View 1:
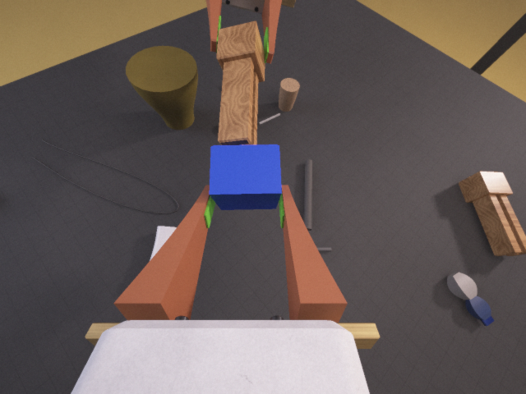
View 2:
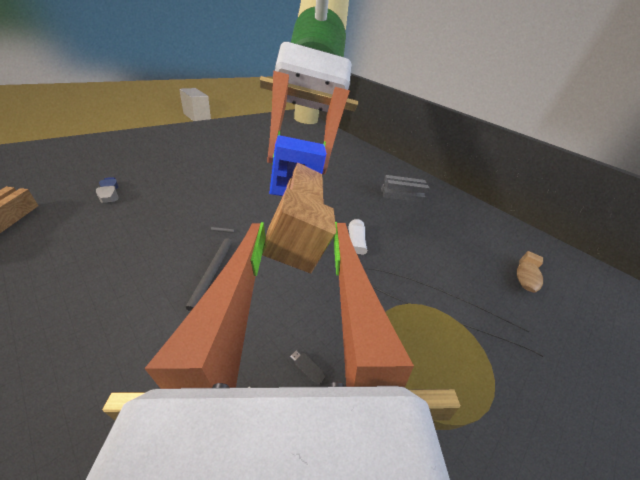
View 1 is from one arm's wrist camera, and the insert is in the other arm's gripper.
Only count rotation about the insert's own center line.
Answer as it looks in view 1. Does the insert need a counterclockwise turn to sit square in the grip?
No
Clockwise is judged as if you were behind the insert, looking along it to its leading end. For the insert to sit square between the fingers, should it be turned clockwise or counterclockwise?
Counterclockwise
